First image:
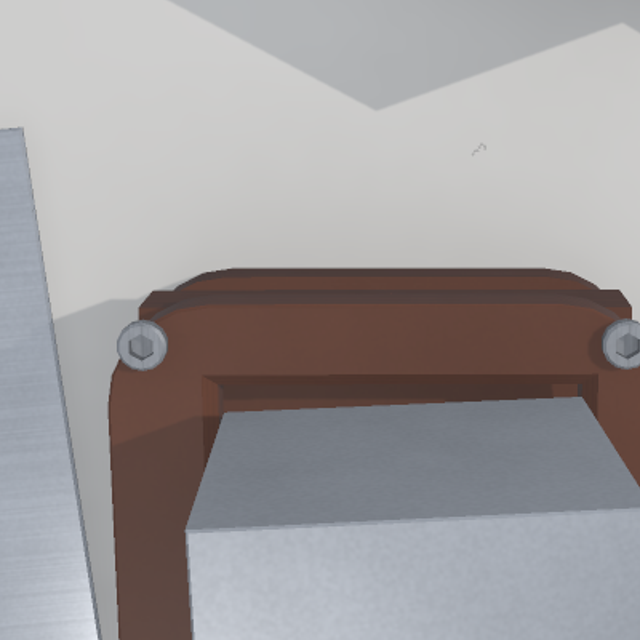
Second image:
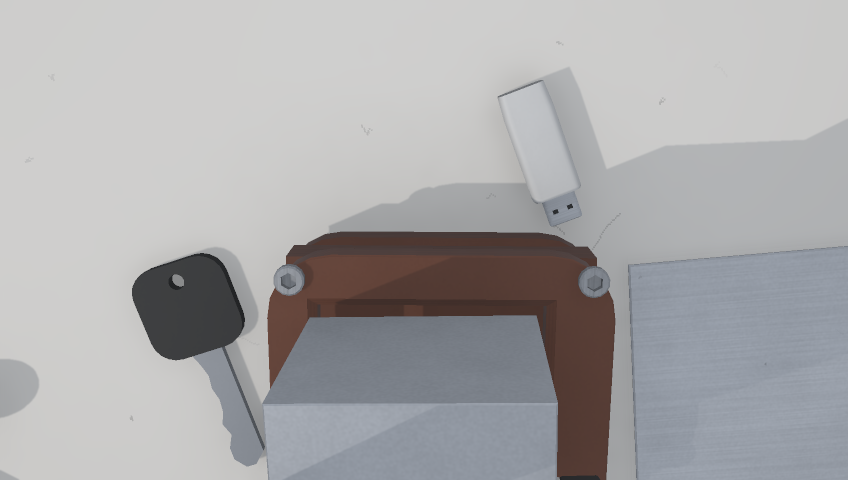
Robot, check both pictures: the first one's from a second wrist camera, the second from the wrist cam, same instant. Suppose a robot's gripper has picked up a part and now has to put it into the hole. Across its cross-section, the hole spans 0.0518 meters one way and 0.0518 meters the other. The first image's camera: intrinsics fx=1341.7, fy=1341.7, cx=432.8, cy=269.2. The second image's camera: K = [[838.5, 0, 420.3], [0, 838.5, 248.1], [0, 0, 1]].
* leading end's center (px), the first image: (409, 572)
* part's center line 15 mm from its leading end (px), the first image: (414, 617)
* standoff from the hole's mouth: 3.3 mm
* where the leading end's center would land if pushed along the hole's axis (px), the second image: (425, 413)
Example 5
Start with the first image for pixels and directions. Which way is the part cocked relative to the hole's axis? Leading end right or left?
left
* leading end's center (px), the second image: (425, 419)
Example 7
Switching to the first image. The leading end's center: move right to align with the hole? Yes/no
no
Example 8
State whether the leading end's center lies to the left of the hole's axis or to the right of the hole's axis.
right
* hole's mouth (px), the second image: (431, 415)
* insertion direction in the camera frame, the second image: [0.01, -0.22, 0.97]
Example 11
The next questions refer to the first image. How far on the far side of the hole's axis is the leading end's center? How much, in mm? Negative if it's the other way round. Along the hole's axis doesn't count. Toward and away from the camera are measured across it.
0.4
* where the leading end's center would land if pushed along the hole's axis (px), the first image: (409, 563)
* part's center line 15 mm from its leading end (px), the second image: (421, 452)
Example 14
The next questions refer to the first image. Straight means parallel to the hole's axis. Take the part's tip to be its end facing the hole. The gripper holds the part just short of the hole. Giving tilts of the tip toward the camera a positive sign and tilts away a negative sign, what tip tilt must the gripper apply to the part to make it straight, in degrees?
+2°
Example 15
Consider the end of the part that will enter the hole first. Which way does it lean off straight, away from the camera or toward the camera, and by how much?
Away from the camera, 2°
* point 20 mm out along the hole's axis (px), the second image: (430, 455)
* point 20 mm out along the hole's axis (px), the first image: (400, 623)
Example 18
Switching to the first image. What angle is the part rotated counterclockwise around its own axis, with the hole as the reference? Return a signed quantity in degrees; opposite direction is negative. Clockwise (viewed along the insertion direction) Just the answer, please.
2
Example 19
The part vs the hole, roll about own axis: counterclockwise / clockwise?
counterclockwise
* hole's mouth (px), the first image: (400, 560)
